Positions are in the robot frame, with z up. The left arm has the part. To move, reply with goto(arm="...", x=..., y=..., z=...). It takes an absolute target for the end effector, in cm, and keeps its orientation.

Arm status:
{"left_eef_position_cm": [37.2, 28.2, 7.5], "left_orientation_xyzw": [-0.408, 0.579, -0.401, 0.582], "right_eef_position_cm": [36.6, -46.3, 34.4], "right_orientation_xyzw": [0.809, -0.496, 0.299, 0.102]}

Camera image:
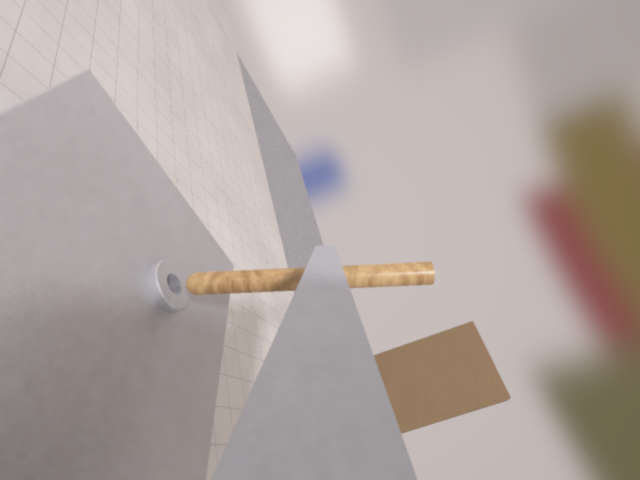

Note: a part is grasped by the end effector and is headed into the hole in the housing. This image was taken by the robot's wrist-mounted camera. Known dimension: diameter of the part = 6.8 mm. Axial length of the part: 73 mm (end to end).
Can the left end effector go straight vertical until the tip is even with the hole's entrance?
goto(arm="left", x=37.2, y=28.2, z=6.9)
